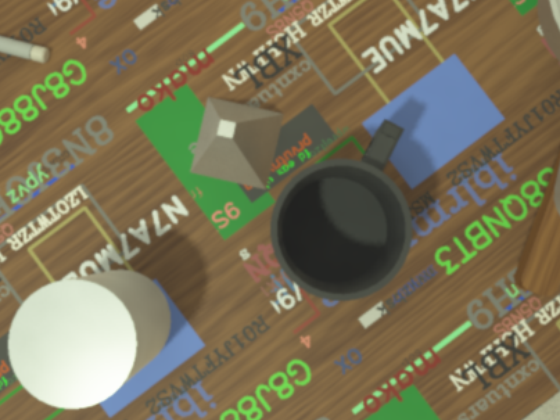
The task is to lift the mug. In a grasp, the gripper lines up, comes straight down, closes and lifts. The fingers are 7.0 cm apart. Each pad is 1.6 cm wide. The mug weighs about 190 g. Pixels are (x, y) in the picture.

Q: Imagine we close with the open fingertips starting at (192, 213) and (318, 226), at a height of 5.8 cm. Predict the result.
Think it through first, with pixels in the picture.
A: Way in: clear.
The fingers overlap it by 2.7 cm from their tips.
Width at the pads: 0.4 cm
Once gripped, the pads press on it about 10° from head-on.
Weight: about 190 g
Center of mass: (341, 220), 3.7 cm horizontally from the middle of where it's gripped
The pads can hold that.
Answer: It's held firmly, and lifts cleanly.
